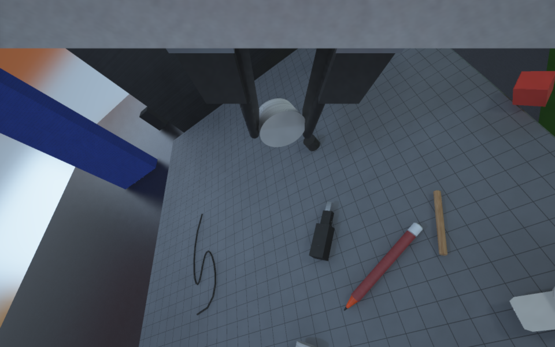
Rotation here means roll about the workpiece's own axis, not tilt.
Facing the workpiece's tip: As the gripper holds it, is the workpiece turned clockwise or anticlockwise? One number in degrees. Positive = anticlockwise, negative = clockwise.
-22.2

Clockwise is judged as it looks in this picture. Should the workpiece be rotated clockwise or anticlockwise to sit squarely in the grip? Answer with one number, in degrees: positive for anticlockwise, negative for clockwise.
-22.2

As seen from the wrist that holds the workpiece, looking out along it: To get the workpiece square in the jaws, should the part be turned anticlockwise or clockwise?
Clockwise

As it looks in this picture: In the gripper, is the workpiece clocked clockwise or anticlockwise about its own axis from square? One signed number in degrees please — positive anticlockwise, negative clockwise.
22.2
